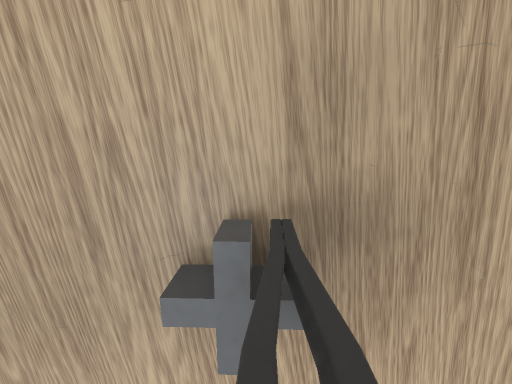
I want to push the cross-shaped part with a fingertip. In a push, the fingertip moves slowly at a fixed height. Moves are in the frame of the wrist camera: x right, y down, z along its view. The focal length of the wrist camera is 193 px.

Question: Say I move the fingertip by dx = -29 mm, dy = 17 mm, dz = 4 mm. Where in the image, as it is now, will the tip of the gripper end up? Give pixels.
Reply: (233, 256)

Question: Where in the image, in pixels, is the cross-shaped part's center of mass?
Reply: (235, 293)

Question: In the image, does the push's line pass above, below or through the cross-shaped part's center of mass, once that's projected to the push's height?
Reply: Above it

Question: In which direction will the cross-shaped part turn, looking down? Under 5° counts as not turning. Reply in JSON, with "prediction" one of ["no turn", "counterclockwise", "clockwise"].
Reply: {"prediction": "counterclockwise"}

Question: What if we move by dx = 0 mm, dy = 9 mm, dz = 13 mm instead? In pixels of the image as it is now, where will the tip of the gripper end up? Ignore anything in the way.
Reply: (277, 239)
